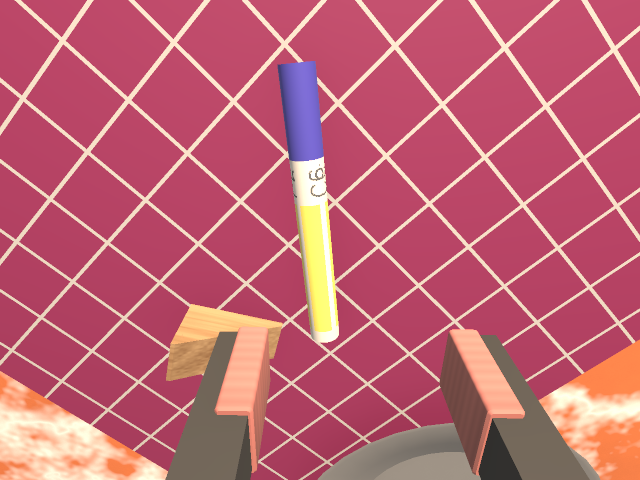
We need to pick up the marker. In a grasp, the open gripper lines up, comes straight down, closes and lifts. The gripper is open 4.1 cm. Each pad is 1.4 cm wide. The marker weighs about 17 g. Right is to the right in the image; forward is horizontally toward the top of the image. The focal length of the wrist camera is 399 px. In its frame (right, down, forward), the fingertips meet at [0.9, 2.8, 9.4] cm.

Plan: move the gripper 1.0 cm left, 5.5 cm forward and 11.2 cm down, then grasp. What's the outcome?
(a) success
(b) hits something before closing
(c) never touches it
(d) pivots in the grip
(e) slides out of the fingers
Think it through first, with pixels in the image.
Open fingertips: [268, 82] and [362, 83]
Their height above the table: 0.5 cm
Way in: clear.
The fingers overlap it by 1.1 cm from their tips.
Width at the pads: 1.6 cm
Once gripped, the pads press on it head-on.
Weight: about 17 g
Center of mass: [312, 217], 6.2 cm horizontally from the middle of where it's gripped
The pads can hold that.
Answer: a

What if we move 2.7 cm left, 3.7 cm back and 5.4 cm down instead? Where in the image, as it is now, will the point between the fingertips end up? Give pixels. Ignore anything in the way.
[272, 338]

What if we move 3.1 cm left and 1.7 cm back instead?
[232, 409]

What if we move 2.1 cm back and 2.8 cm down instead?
[346, 350]

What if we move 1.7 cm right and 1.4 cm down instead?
[414, 321]

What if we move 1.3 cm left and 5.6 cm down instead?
[307, 252]

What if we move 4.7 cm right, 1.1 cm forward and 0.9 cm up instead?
[592, 343]

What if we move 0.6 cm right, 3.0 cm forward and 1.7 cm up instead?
[406, 284]

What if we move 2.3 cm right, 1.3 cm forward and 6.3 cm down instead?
[406, 212]
